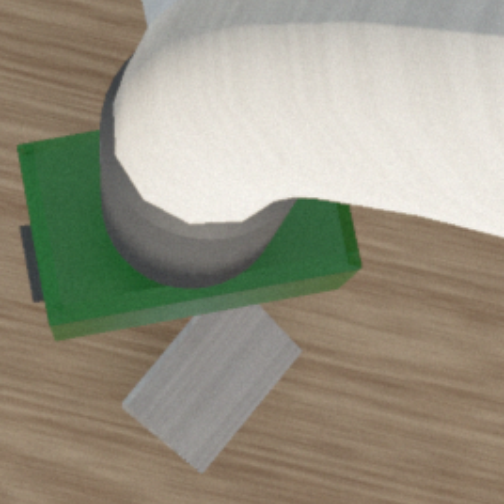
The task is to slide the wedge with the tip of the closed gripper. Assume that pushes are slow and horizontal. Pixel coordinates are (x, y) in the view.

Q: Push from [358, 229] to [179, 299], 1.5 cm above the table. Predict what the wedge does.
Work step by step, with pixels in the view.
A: In the view, it goes mostly left.
The center of mass is at [202, 368].
The push's line passes above the center of mass.
Pushing left, above the center of mass, turns it counterclockwise.
Answer: It slides, and turns counterclockwise by about 35° (seen from above).
